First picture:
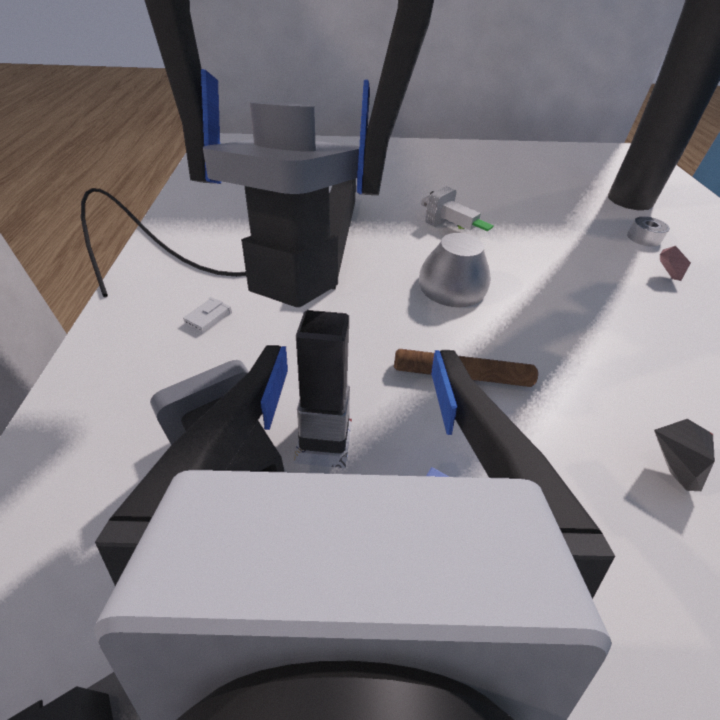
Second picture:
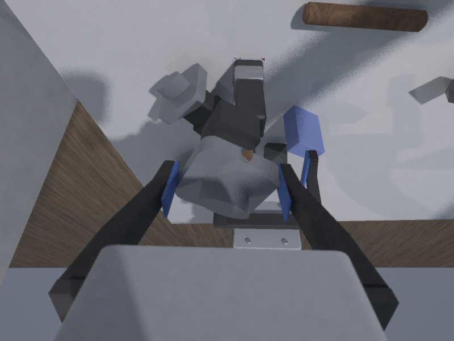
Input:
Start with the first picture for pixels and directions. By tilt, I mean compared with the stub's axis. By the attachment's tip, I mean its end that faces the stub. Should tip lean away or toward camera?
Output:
away
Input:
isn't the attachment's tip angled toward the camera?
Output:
yes
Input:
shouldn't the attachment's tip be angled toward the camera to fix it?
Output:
no
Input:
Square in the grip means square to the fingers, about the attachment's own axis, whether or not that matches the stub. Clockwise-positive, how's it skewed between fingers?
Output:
+27.5°
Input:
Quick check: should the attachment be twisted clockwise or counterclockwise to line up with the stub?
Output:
counterclockwise
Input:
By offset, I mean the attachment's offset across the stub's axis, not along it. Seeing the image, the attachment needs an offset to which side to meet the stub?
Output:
The right
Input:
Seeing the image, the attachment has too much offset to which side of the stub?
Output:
The left
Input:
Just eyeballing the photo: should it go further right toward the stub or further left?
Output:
It should go further right.
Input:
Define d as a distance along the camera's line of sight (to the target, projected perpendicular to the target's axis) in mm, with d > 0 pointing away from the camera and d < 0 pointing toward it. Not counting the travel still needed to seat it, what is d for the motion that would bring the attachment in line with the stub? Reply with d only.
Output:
-14
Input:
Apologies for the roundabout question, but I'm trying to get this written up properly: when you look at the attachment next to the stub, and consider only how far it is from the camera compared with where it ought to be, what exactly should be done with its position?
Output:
Move it closer to the camera
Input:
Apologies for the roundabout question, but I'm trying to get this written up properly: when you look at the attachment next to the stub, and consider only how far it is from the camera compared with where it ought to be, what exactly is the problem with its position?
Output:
It's too far from the camera
